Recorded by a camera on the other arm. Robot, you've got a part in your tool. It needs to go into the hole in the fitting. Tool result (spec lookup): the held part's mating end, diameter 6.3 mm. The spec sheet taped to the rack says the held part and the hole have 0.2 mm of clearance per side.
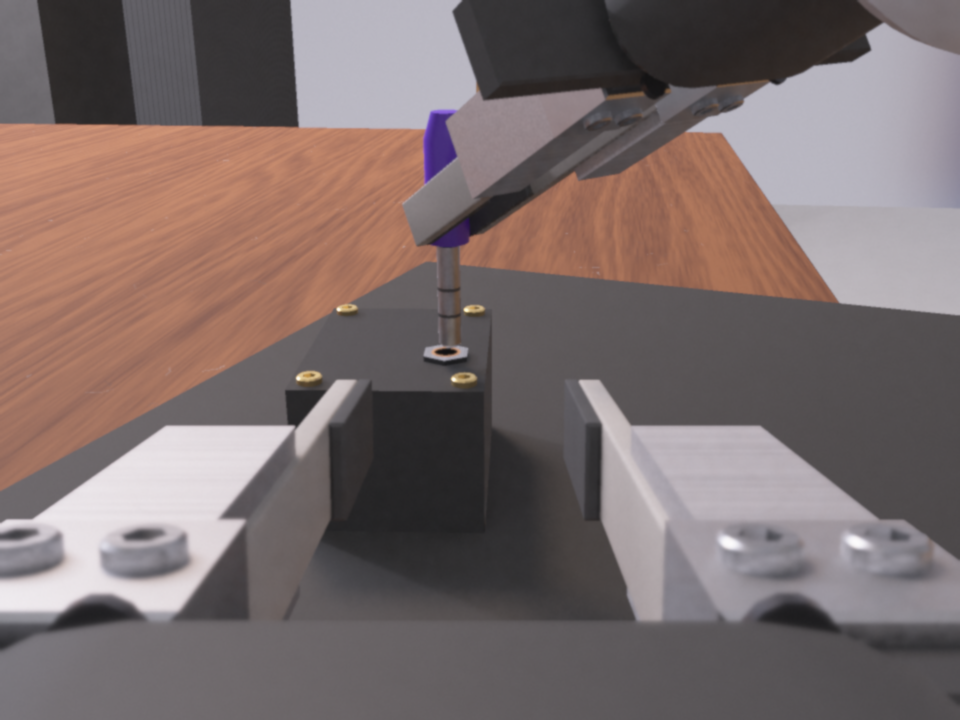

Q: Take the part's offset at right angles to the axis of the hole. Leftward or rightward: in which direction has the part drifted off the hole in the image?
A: Rightward

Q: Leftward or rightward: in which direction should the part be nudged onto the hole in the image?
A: Leftward

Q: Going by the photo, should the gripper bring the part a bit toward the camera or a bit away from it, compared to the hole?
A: A bit away from the camera, 4.6 mm.

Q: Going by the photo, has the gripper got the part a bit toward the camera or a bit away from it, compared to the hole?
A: A bit toward the camera, 4.6 mm.

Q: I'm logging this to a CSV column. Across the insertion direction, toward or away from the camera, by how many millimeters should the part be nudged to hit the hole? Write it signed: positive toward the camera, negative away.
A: -4.6
